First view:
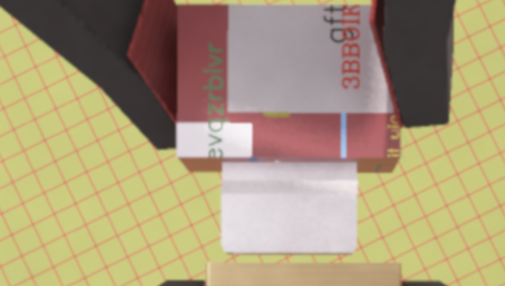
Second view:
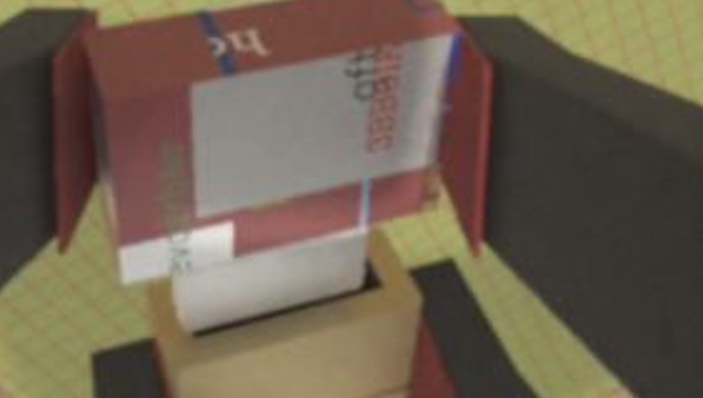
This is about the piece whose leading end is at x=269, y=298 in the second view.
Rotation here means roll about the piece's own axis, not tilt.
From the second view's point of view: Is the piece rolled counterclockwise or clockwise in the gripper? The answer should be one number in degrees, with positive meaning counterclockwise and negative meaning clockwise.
18.6
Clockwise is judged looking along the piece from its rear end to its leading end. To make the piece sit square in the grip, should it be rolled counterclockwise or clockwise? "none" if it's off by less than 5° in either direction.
Clockwise
